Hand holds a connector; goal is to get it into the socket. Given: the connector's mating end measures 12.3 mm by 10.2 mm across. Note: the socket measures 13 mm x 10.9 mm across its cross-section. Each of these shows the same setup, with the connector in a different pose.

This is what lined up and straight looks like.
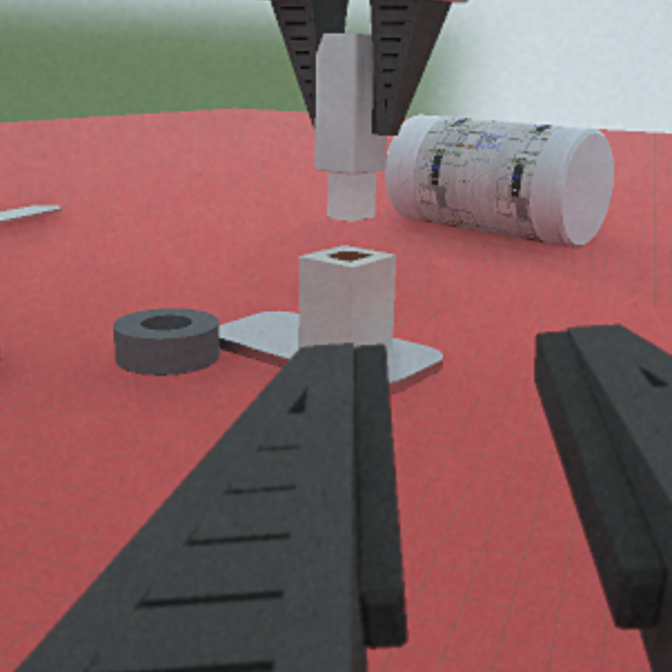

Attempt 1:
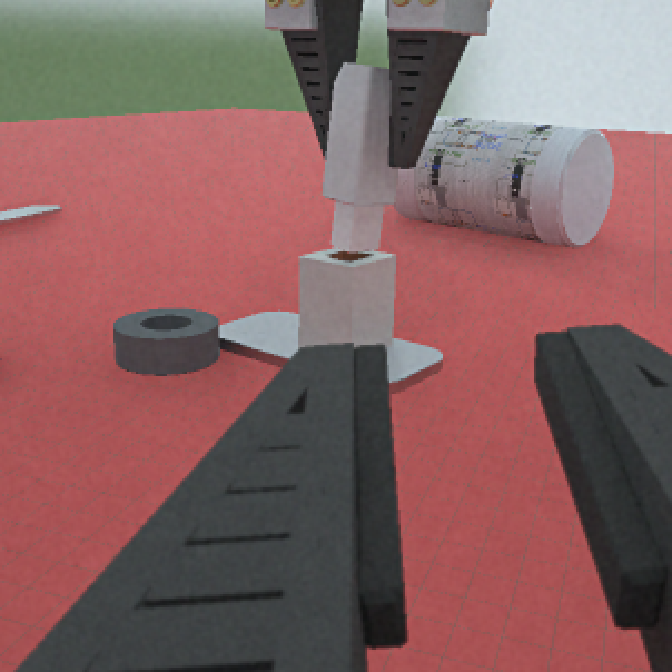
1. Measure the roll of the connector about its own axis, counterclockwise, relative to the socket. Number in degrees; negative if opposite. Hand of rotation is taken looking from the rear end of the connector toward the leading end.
-10.0
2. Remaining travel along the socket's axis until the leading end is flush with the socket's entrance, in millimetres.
3.6 mm

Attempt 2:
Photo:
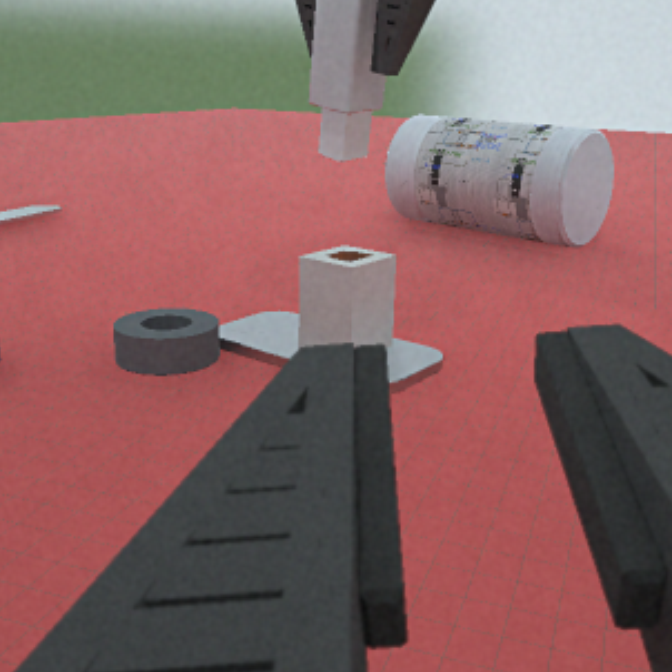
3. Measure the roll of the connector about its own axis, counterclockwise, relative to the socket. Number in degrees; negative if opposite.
0.0
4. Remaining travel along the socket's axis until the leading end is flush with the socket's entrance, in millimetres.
30.8 mm

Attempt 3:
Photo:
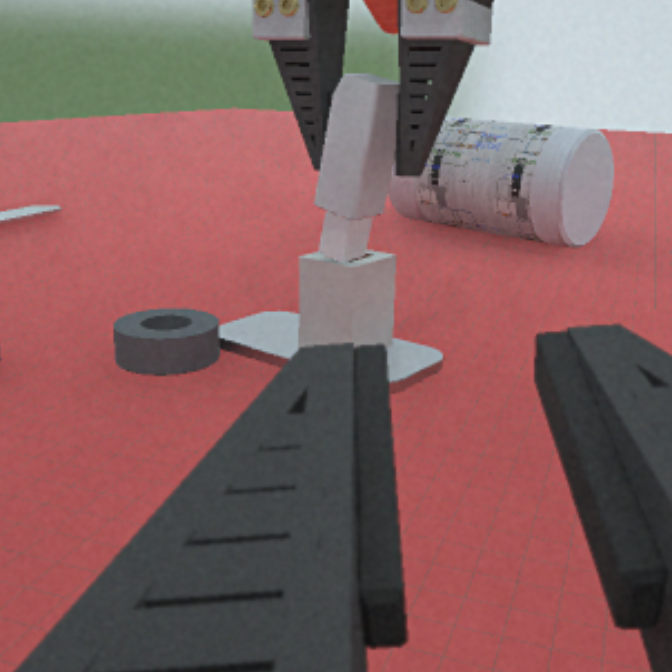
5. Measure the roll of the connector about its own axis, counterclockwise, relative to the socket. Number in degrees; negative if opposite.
+2.3
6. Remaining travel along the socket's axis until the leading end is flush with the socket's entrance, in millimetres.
1.2 mm

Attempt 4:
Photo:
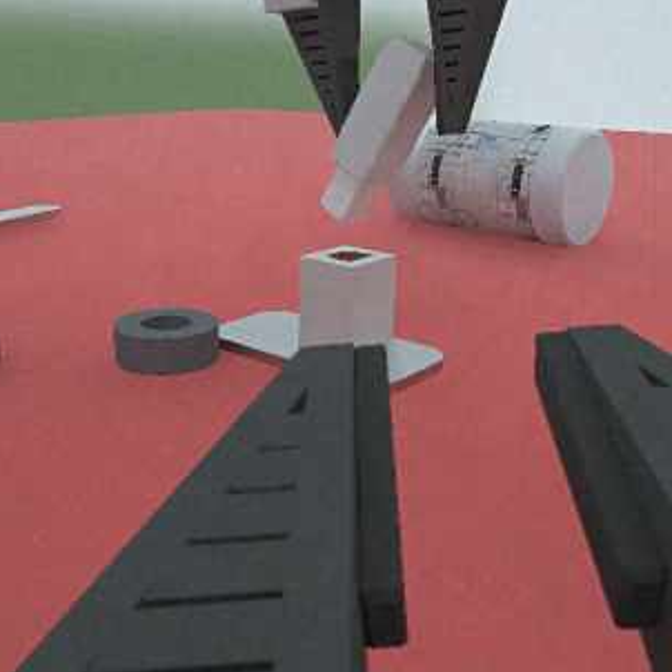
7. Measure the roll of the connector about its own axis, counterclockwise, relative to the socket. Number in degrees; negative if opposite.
0.0
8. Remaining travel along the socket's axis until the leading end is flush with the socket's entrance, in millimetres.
14.3 mm

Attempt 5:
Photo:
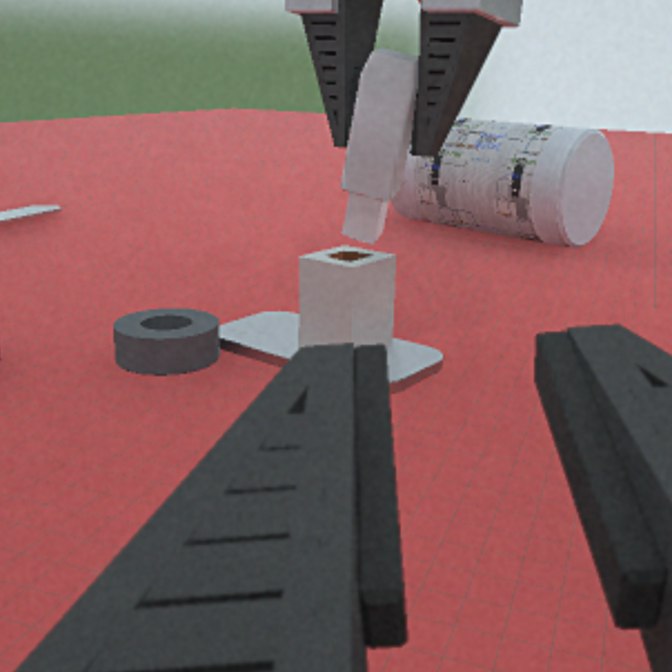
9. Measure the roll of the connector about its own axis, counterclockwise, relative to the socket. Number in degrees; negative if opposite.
+22.8
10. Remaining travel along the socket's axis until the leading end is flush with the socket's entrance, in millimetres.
7.9 mm

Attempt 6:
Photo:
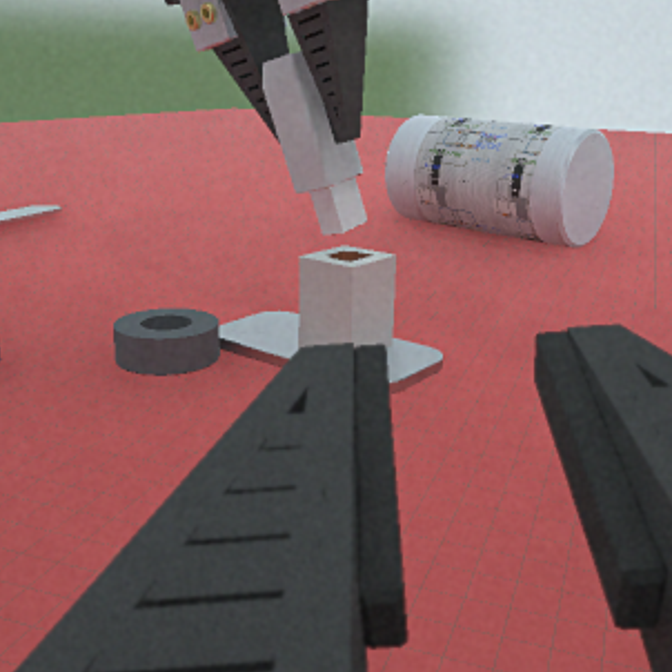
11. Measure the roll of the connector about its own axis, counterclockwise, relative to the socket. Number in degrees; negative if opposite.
-1.8
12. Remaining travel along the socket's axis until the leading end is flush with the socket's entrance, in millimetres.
8.1 mm

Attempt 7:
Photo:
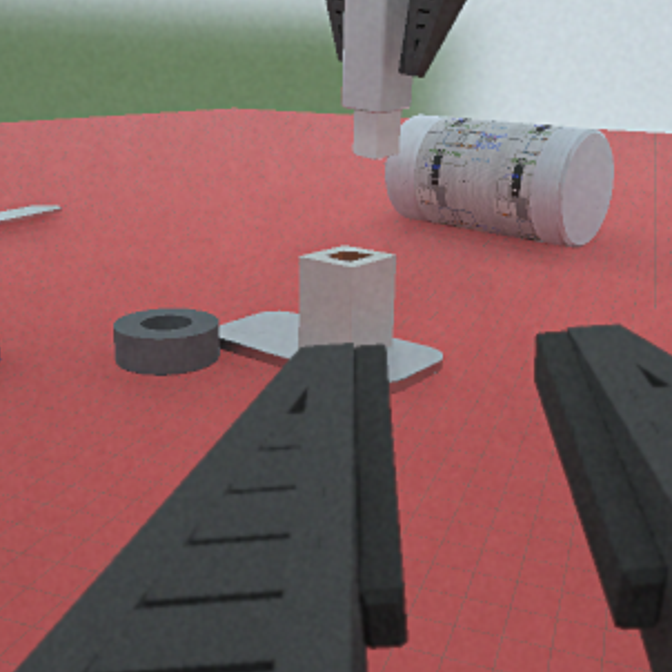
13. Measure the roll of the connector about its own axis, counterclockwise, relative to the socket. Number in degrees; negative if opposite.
0.0
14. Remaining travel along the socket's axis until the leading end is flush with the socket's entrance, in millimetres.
30.1 mm
